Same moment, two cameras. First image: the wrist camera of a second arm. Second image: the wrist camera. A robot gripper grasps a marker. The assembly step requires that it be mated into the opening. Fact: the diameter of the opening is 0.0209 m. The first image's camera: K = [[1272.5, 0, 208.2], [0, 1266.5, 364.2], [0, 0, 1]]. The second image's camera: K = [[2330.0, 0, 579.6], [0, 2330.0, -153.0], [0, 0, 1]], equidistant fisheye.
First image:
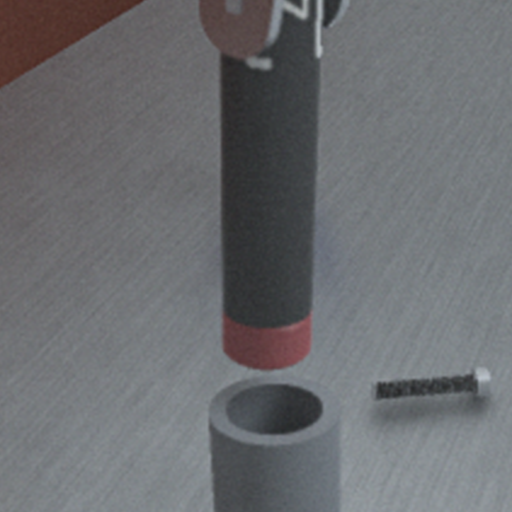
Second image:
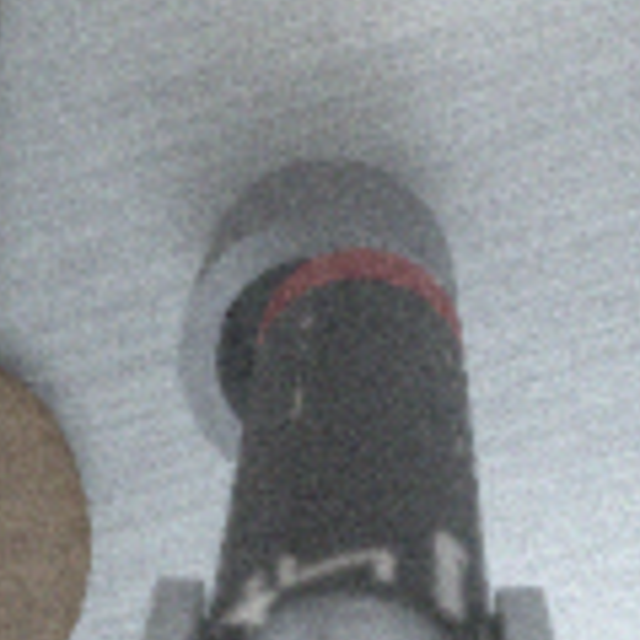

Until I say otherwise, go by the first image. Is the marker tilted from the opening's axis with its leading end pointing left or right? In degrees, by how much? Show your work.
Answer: Leading end at (266, 349)
50 mm back along its center line: (269, 127)
If it were straight, that would be at (259, 125)
The difference has a component of 10.0 px right
At about 5.19 px/mm, that's 10.0 / 5.19 = 1.9 mm
Its back end leans asin(1.9 / 50) = 2° that way, so its leading end points left
Answer: Left, 2°
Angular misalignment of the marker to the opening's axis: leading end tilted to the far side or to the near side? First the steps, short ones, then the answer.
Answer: If it were straight, the marker would be seen about 61° from end-on
It's seen about 59° from end-on
Its back end leans 61 - 59 = 2° to the near side, so its leading end points to the far side
Answer: Far side
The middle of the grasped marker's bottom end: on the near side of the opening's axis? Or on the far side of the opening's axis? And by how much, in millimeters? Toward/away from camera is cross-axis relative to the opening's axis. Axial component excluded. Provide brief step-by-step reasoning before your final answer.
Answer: The first image: leading end at (266, 349), opening at (274, 408)
The second image: leading end at (361, 342), opening at (320, 359)
Let g be the gap along the axis, d the offset away from the first image's camera, and s the offset to the right in the first image
s ≈ -1.2 mm
In the first image it looks 12.7 mm out along the axis: 0.85 g + 0.53 d = 12.7
In the second image it looks -2.0 mm out along the axis: 0.26 g - 0.66 d + 0.71 s = -2.0
Solving: g = 11.1 mm, d = 6.1 mm
Answer: Far side, 6.1 mm
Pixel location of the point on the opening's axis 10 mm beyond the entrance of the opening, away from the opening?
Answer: (273, 368)
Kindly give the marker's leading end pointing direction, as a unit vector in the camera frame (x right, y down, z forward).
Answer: [0.01, 0.85, 0.53]
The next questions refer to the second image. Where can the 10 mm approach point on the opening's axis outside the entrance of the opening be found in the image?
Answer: (318, 386)
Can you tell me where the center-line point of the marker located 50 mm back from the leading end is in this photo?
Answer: (353, 545)
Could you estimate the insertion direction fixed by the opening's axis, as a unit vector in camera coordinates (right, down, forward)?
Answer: [-0.08, -0.04, 1.00]
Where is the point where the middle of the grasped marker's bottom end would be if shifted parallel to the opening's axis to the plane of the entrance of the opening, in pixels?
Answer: (362, 314)
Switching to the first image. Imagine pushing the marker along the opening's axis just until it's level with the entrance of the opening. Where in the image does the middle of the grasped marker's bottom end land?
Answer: (267, 394)
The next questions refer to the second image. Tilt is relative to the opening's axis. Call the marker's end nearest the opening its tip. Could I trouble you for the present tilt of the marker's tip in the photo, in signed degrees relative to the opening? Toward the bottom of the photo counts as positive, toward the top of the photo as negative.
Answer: -3°
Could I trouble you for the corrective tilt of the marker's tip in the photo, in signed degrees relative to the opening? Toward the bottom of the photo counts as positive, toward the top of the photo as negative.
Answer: +3°
